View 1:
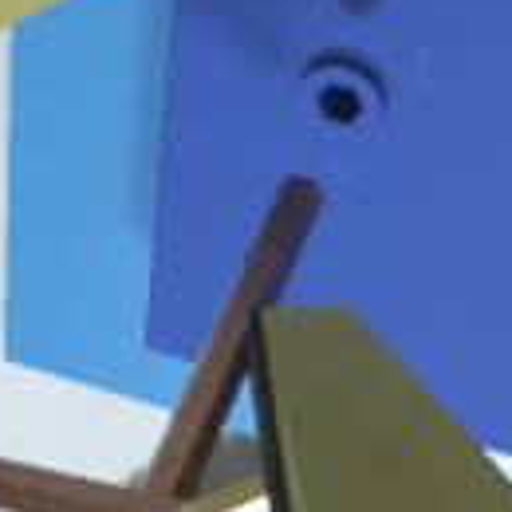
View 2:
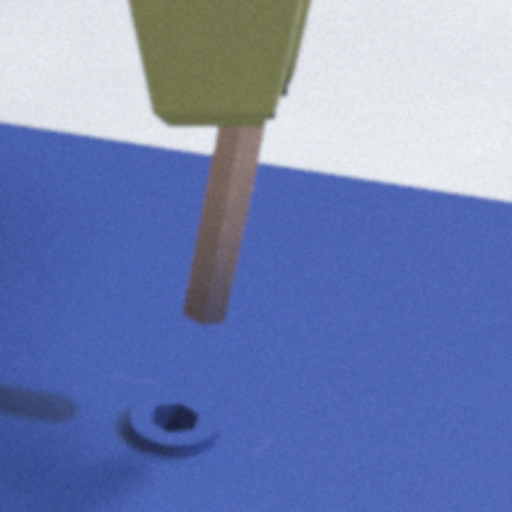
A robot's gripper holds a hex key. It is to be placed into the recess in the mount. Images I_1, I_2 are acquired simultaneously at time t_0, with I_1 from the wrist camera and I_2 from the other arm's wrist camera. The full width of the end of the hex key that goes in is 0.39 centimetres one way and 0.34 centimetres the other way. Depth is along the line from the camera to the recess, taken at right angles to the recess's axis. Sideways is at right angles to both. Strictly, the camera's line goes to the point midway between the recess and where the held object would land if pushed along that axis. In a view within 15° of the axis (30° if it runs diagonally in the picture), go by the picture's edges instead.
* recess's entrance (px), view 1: (340,104)
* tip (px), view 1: (302,190)
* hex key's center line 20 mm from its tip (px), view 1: (225,360)
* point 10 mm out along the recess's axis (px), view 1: (305,170)
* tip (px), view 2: (204,314)
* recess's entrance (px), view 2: (174,417)
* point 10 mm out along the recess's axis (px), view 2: (183,318)
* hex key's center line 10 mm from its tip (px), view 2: (226,205)
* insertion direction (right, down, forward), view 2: [-0.01, 0.75, 0.66]
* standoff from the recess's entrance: 10.6 mm
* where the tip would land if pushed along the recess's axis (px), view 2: (193,420)
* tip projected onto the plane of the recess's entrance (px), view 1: (339,120)
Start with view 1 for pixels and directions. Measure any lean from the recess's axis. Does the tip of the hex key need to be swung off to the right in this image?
Yes.
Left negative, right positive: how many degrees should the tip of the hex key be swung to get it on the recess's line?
2°
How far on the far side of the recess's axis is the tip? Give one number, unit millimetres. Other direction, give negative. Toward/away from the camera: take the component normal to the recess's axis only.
1.5
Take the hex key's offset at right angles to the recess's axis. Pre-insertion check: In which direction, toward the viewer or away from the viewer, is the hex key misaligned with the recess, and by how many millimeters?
Away from the viewer, 1.5 mm
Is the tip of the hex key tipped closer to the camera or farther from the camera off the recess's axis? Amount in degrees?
4 deg closer
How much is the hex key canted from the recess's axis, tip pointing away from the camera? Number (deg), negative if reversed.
-4
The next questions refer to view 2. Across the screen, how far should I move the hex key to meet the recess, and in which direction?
1.6 mm to the left
